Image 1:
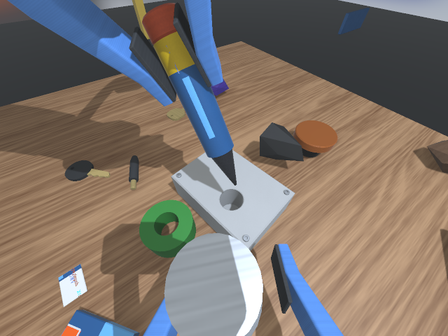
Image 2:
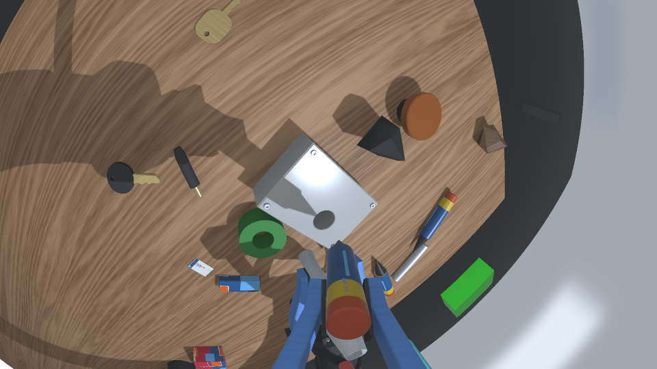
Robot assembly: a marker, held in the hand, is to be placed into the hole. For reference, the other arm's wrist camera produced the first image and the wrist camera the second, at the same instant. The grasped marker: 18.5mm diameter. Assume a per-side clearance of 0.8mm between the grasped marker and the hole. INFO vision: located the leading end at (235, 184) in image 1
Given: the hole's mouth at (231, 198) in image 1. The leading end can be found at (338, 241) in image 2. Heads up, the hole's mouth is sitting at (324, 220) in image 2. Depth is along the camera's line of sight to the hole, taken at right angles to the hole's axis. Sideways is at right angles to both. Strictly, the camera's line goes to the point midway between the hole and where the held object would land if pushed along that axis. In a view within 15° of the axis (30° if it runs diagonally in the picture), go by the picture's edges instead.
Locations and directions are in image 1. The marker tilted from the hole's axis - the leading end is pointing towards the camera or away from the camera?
towards

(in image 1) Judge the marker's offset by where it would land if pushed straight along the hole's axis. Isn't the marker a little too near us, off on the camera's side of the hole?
Yes

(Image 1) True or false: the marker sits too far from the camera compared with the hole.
False

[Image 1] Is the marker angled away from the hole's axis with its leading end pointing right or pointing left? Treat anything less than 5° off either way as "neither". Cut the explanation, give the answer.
right

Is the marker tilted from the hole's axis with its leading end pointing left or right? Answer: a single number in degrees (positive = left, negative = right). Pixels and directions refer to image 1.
-23

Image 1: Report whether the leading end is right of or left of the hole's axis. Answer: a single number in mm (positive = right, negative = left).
2.4

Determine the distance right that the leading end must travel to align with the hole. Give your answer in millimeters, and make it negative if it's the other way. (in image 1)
-2.4
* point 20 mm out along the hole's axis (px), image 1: (232, 186)
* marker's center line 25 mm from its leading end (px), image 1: (222, 155)
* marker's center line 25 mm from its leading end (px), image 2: (340, 253)
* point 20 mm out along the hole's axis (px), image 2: (333, 234)
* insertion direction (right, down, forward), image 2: [-0.37, -0.43, 0.82]
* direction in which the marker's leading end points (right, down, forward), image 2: [0.00, -0.12, 0.99]
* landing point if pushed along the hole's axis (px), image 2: (326, 222)
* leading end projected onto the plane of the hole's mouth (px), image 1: (234, 201)
